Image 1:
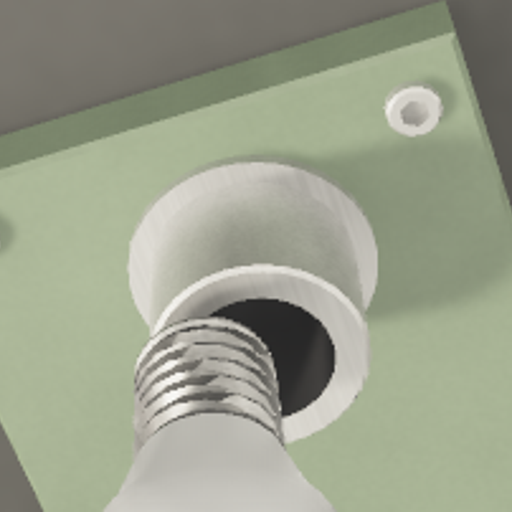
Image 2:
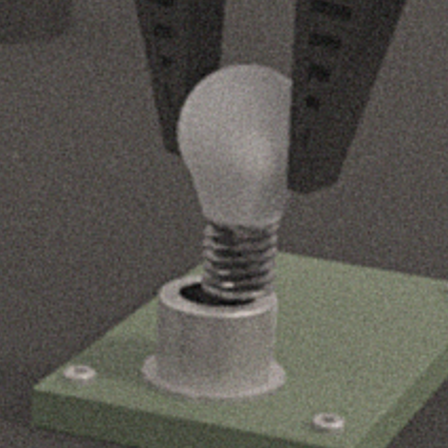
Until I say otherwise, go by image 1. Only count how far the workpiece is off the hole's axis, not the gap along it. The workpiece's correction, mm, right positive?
5 mm
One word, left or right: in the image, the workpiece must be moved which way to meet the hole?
right
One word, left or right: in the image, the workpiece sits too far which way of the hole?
left
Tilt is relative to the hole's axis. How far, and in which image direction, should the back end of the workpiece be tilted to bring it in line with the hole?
2° to the left
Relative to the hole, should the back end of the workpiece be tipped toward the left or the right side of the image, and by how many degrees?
Toward the left side, 2 degrees
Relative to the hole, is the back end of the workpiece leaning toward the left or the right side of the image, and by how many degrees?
Toward the right side, 2 degrees
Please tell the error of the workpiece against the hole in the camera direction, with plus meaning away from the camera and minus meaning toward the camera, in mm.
-1 mm
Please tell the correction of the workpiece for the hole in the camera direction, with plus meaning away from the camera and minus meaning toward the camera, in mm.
+1 mm
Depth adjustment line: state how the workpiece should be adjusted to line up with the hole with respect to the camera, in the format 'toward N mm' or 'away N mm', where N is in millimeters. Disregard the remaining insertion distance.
away 1 mm
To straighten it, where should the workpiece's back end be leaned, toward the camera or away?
It should be leaned toward the camera.
